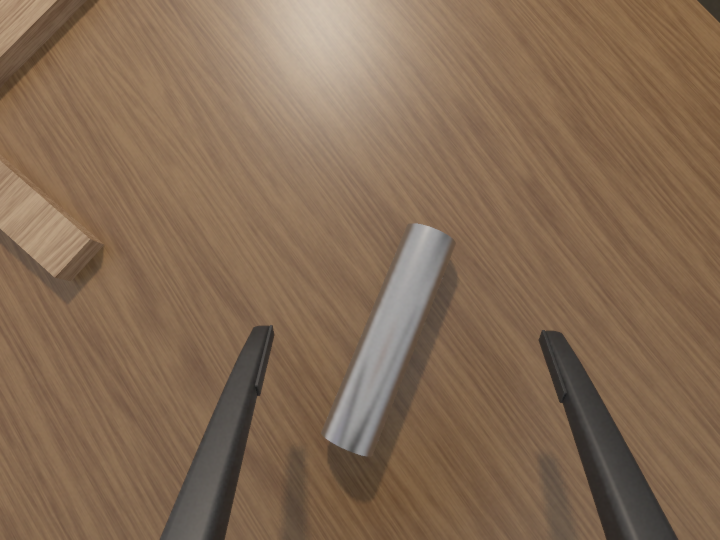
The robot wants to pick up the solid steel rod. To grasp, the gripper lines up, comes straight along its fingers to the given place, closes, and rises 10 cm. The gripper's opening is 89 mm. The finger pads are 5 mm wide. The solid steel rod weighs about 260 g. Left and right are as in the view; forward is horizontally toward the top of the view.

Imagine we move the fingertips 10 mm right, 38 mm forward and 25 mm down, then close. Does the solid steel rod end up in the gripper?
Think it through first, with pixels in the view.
Open fingertips: [315, 238] and [537, 241]
Their height above the table: 18 mm
Way in: clear.
The fingers overlap it by 9 mm from their tips.
They meet a corner or a slope.
That's too steep for friction to hold.
Answer: No
